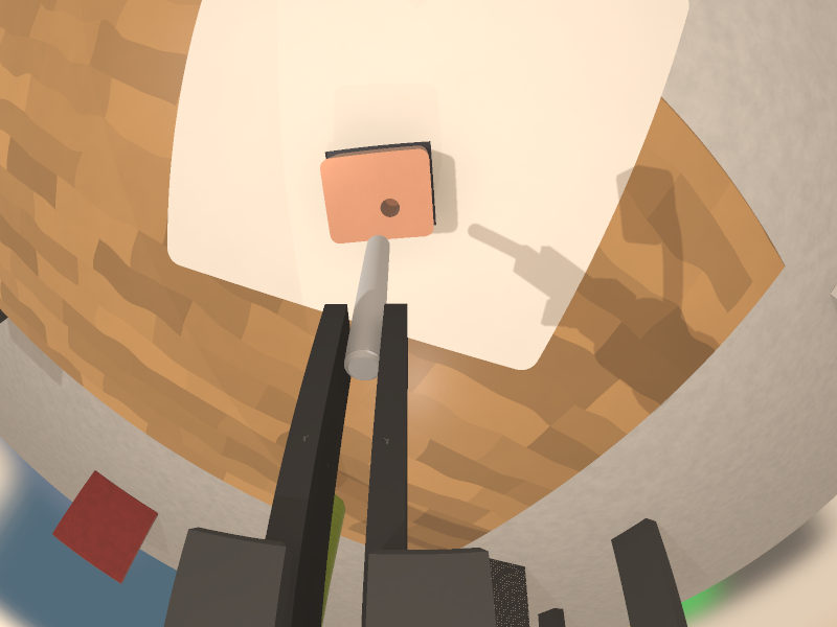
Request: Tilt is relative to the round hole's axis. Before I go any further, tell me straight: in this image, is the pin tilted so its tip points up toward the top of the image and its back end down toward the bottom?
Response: Yes

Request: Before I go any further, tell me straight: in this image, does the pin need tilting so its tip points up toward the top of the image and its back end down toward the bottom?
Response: No

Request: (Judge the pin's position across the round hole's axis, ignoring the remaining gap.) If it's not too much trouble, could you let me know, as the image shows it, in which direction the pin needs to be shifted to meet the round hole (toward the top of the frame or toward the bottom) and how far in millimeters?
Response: Toward the top of the frame, 1 mm

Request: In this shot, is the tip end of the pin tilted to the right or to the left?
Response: It's tilted to the left.

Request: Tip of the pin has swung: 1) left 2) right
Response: 1

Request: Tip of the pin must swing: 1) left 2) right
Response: 2
